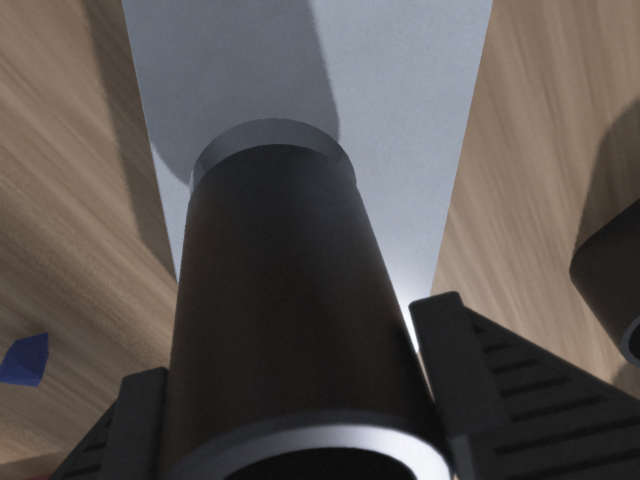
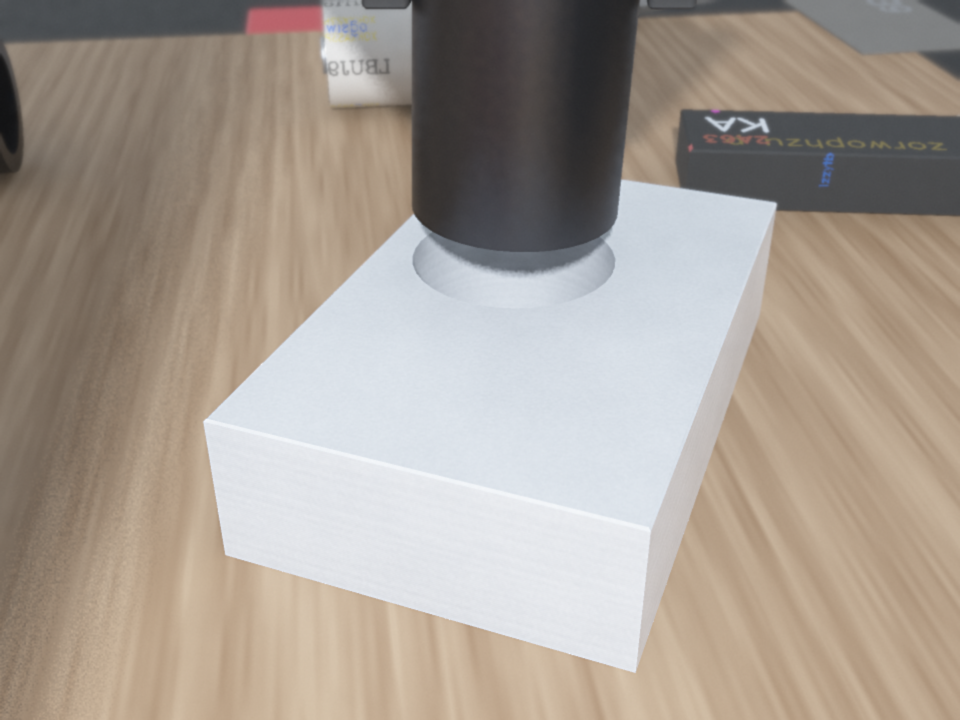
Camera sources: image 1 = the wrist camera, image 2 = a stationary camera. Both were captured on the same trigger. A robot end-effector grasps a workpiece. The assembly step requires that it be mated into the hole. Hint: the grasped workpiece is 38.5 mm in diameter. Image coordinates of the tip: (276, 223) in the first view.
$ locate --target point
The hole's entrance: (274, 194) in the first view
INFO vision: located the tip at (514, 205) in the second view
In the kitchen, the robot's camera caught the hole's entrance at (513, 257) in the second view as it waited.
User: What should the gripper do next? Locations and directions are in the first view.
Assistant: It's lined up and straight, so guide it straight in.
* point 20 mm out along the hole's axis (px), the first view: (278, 249)
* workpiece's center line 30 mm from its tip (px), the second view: (522, 46)
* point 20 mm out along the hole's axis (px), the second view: (515, 159)
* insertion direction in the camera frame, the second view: [0.00, 0.84, 0.54]
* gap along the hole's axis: 10.9 mm
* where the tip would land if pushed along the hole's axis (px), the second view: (513, 257)
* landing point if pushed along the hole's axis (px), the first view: (274, 195)
